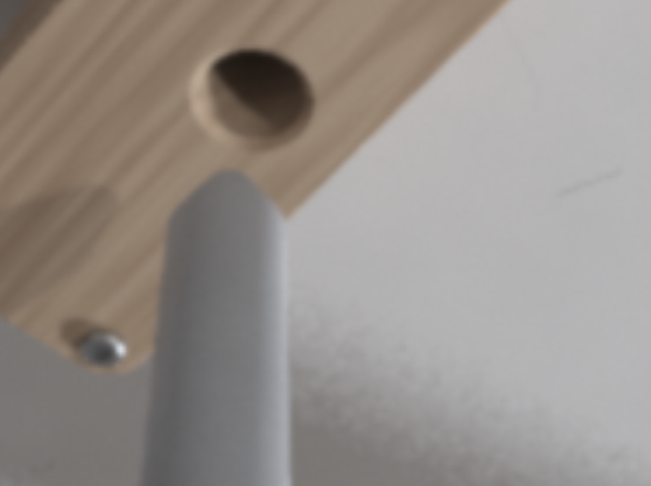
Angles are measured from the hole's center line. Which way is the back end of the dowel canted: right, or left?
It's canted right.

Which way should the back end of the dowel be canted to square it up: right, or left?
It should be canted left.

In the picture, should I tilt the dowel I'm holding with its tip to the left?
No

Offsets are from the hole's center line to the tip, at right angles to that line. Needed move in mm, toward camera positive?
1.9 mm

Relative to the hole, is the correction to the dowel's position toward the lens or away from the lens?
Toward the lens
